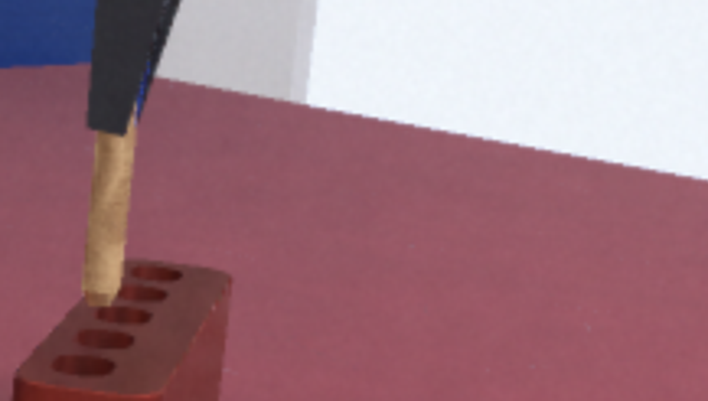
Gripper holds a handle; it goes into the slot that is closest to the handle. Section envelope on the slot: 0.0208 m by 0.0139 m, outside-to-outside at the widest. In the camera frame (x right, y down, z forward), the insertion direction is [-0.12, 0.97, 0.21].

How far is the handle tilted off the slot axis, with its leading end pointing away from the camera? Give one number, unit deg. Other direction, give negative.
0.0

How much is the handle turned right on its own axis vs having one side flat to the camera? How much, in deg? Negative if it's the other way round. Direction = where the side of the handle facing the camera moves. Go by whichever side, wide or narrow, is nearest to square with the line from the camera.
-8.1

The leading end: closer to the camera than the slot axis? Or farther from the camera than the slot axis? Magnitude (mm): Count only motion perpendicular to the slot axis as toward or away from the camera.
Unclear from this view: somewhere between 13 mm closer and 2 mm farther. I'd look again from closer, or from another side.

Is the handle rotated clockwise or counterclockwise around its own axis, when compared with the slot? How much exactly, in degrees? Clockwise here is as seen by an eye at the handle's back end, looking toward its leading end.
0.0 degrees

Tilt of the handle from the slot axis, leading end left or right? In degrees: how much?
0.3 degrees right
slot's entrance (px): (104, 339)
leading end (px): (99, 303)
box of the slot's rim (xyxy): [72, 329, 135, 349]
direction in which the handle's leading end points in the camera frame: [-0.12, 0.97, 0.22]
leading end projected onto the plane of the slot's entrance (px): (96, 337)
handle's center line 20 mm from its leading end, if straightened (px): (108, 219)
